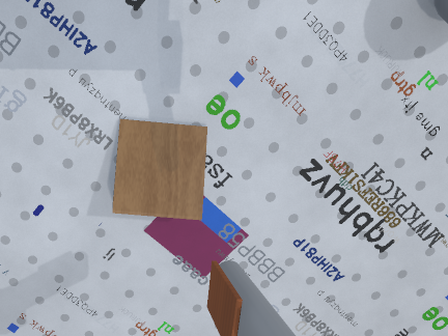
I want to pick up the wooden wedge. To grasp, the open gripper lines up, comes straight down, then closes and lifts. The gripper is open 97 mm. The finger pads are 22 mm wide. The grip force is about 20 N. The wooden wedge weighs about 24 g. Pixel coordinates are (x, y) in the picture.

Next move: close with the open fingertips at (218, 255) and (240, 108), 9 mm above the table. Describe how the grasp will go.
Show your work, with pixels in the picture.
Way in: clear.
Between the pads: nothing. They close 6 mm to the side of it.
Answer: The fingers miss it, and close on air.
